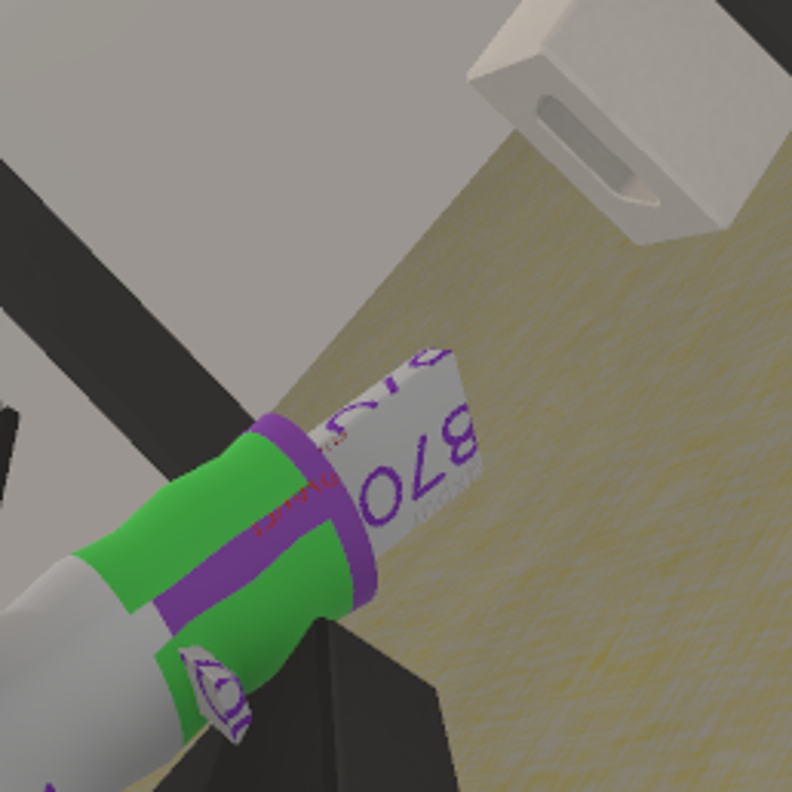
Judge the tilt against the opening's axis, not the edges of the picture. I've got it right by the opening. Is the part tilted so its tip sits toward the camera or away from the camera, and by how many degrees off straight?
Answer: Tip away from the camera, 8°

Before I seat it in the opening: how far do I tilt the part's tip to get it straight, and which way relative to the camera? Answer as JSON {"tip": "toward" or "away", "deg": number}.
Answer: {"tip": "toward", "deg": 8}

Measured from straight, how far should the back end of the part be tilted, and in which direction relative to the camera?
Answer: 8°, away from the camera

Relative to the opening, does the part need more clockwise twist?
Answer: No.

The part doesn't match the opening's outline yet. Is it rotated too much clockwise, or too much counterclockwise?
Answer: It's rotated too much clockwise.

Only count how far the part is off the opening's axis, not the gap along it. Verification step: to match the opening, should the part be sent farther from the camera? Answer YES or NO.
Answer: YES

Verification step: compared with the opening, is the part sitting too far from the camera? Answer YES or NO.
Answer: NO

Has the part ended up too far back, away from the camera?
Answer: No

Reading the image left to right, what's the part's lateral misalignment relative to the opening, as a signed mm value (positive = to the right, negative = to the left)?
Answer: +1.8 mm

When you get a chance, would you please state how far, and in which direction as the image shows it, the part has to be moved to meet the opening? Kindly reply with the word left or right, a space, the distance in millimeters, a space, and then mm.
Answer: left 1.8 mm

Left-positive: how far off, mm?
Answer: -1.8 mm

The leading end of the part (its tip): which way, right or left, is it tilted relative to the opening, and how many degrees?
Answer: Right, 16°

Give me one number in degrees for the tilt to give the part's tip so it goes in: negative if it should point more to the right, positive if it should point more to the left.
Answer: +16°

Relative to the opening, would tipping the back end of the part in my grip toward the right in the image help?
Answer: Yes
